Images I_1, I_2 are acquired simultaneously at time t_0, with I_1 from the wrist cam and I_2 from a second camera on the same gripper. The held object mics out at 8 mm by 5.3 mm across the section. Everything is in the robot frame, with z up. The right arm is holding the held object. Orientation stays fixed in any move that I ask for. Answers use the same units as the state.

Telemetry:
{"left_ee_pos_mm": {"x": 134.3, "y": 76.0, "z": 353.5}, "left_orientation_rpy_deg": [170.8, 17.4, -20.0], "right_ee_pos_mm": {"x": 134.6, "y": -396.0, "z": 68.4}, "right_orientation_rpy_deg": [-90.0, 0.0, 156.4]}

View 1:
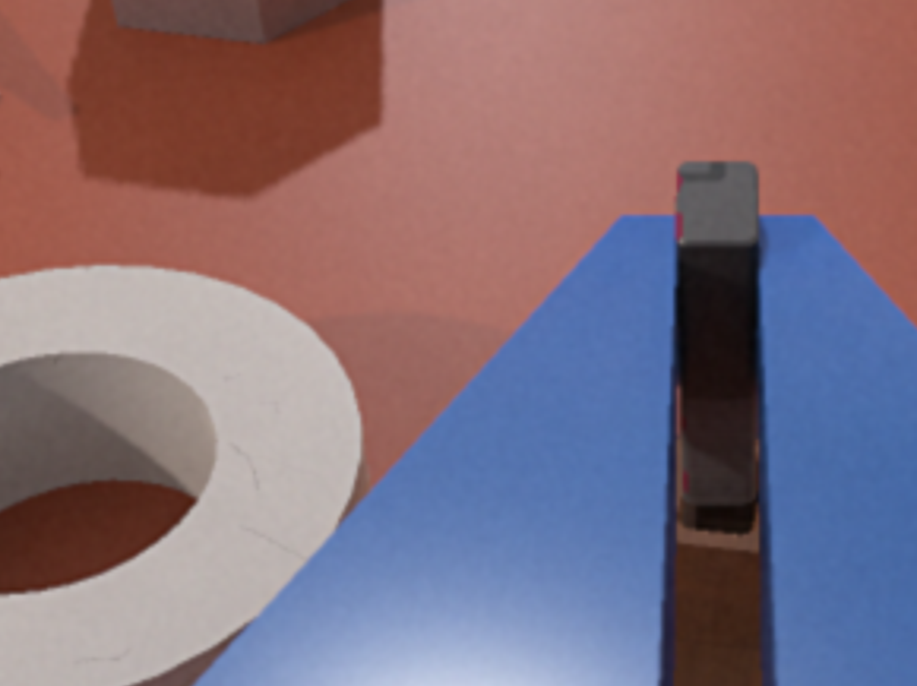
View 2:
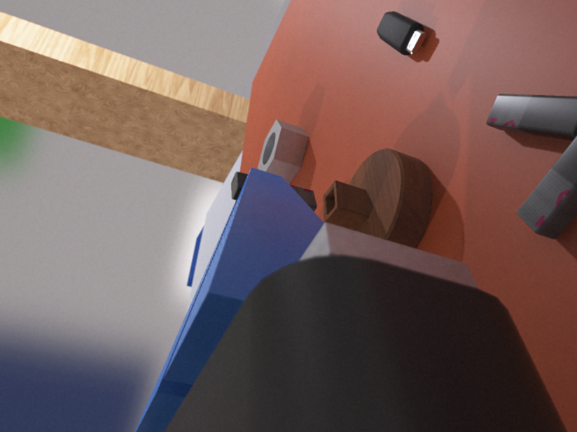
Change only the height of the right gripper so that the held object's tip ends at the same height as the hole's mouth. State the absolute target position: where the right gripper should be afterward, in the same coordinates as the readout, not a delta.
{"x": 134.6, "y": -396.0, "z": 61.9}
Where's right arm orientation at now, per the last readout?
[-90.0, 0.0, 156.4]
